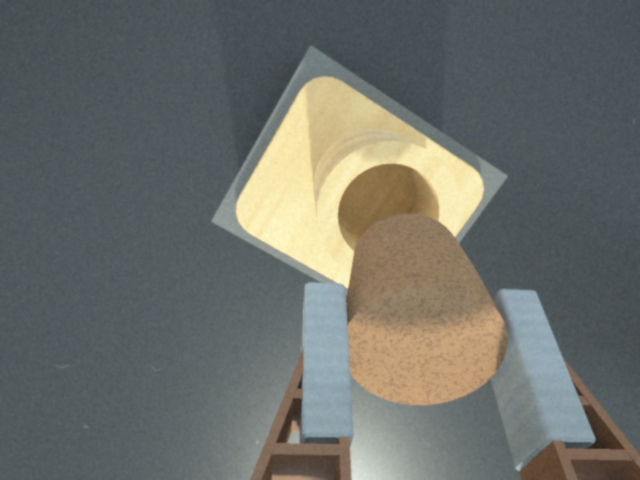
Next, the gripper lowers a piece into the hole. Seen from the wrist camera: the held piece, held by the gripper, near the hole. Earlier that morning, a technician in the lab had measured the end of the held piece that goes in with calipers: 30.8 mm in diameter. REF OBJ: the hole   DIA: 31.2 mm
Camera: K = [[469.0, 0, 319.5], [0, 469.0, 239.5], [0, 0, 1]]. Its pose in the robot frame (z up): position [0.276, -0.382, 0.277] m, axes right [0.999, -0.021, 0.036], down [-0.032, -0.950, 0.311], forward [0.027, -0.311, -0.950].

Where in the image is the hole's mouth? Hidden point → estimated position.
(388, 214)
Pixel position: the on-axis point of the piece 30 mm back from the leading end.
(421, 339)
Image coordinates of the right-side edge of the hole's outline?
(439, 214)
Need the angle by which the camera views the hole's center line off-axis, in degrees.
18.2 deg
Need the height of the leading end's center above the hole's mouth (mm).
23.1 mm
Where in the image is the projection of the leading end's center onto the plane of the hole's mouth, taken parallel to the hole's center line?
(389, 233)
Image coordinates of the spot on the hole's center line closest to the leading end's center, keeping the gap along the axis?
(404, 238)
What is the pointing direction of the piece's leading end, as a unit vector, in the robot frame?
[0.09, 0.21, -0.97]
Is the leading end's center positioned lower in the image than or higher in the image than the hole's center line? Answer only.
Lower
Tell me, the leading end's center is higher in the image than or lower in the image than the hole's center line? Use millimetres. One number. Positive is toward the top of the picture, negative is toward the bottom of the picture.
-6.1
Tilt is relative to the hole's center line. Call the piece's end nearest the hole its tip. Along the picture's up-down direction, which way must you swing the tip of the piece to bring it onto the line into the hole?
Downward
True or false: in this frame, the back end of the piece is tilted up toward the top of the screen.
False
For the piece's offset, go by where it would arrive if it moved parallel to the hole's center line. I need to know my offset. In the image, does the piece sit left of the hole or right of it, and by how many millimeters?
Right of it, 0.6 mm
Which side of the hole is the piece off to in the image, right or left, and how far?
Right, 0.6 mm
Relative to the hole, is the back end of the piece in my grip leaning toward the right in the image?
No
